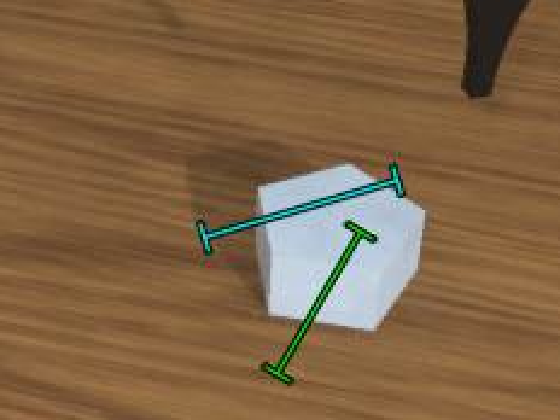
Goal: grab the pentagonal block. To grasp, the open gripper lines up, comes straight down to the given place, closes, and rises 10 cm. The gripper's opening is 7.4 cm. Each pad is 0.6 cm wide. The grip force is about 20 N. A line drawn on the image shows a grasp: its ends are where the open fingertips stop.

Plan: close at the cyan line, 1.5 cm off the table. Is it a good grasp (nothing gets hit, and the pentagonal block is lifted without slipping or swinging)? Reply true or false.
true
